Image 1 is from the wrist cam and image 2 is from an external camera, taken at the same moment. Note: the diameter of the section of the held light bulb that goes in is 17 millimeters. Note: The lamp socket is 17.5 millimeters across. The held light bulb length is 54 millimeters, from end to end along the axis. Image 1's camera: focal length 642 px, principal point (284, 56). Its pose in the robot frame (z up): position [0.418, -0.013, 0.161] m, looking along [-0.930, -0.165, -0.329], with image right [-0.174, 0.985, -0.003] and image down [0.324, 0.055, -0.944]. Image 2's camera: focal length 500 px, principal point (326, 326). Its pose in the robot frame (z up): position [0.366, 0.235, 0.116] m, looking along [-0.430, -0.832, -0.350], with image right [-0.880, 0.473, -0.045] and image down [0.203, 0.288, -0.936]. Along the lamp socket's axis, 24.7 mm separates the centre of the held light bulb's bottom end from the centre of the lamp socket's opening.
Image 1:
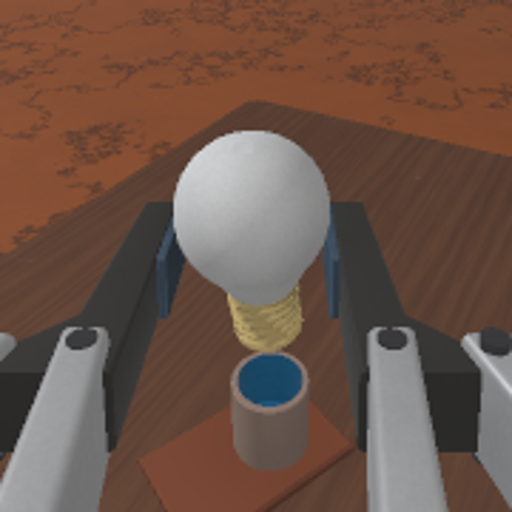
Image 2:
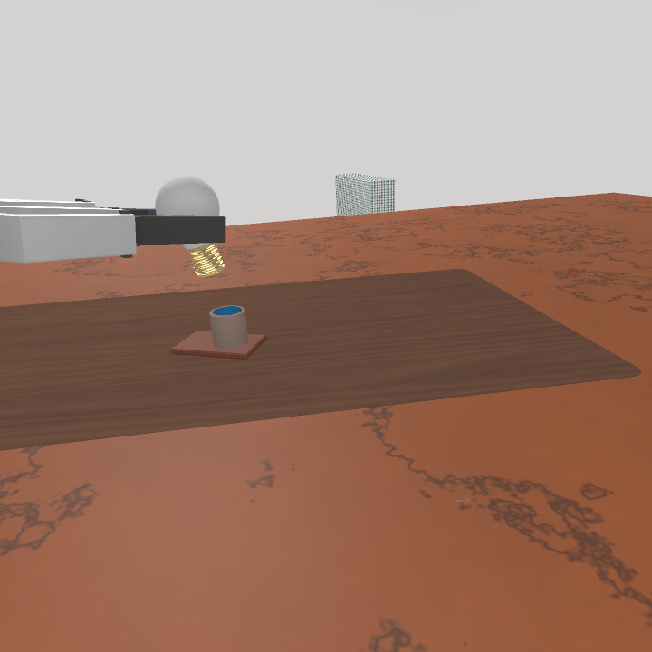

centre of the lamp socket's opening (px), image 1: (270, 379)
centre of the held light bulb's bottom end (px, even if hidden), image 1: (268, 322)
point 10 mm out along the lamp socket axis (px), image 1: (269, 349)
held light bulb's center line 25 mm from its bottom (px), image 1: (257, 249)
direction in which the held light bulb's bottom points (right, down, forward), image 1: [0.08, 0.86, 0.50]
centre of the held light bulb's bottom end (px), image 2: (211, 272)
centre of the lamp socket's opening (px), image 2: (227, 310)
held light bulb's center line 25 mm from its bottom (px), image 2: (195, 229)
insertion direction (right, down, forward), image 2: [0.05, 0.94, 0.35]
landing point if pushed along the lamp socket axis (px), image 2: (216, 313)
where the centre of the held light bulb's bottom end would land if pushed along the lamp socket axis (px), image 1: (269, 401)

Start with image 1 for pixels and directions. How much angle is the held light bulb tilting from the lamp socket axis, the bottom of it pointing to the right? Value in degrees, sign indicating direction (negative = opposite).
5

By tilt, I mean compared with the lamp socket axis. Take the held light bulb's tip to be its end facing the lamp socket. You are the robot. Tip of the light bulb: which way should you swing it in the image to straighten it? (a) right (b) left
b

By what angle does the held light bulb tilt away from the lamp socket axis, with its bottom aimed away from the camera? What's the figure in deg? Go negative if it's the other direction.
11

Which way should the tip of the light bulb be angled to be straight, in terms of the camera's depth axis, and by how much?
Toward the camera, 11°

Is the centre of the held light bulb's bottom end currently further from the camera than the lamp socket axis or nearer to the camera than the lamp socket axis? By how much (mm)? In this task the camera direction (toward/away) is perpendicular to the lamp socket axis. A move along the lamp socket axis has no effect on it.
7.0 mm nearer

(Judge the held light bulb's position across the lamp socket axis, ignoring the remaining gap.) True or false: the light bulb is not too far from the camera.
True
